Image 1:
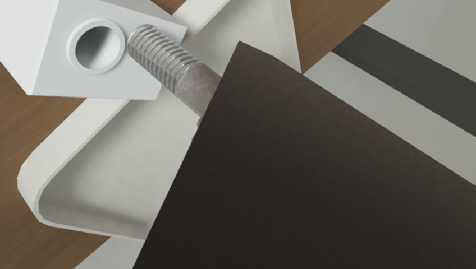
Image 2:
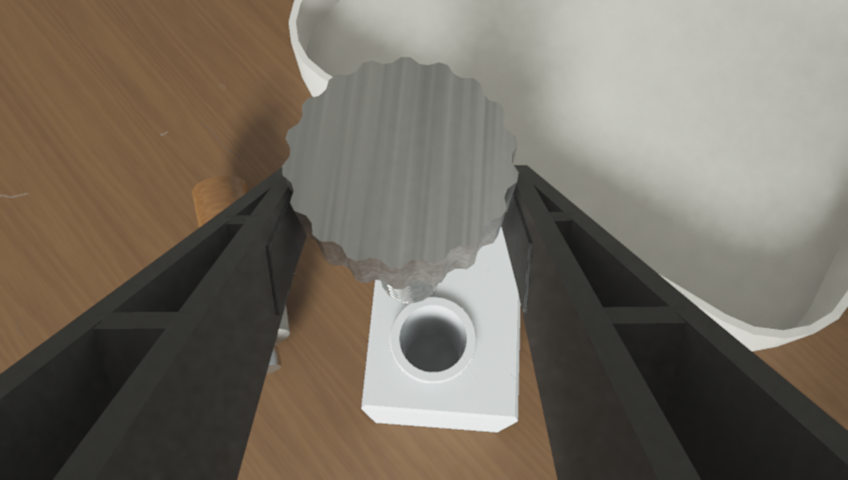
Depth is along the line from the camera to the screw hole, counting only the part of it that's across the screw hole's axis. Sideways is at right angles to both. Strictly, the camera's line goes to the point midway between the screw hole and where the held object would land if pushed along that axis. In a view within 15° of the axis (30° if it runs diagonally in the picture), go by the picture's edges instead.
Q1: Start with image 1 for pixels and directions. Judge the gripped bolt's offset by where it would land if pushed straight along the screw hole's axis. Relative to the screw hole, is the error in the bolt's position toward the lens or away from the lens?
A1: Away from the lens

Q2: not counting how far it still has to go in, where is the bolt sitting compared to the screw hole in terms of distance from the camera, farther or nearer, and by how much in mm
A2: farther, 11.1 mm

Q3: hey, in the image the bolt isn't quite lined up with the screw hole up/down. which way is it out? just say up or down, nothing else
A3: up

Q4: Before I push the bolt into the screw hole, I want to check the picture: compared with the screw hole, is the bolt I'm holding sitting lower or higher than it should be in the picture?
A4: higher
